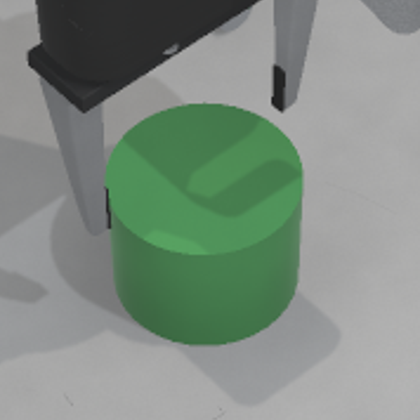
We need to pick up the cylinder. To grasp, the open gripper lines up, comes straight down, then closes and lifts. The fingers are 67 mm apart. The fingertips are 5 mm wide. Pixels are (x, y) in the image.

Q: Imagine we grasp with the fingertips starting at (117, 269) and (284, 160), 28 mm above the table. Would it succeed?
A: Yes.
